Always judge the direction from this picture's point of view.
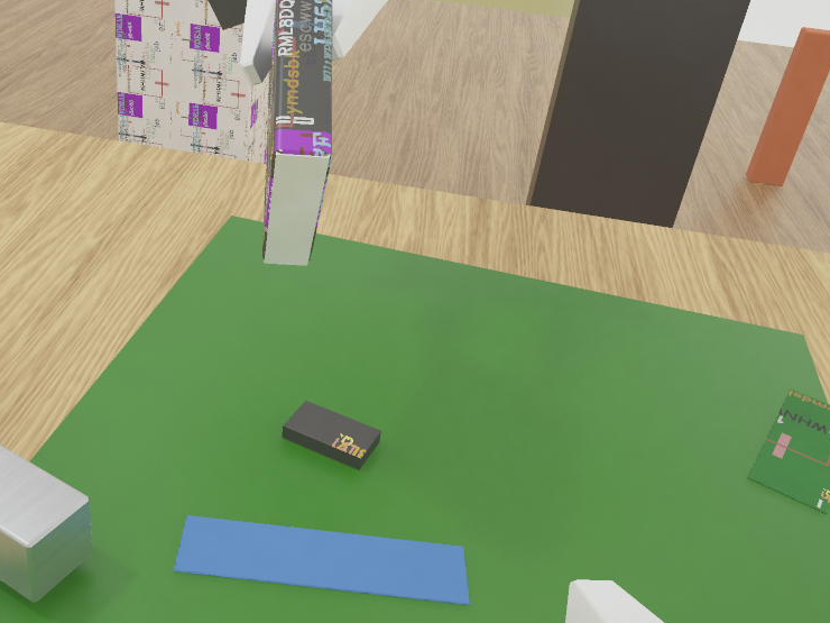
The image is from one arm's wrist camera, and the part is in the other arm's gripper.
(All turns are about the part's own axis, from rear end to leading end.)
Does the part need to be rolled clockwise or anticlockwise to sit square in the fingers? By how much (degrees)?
anticlockwise, 31.3 deg
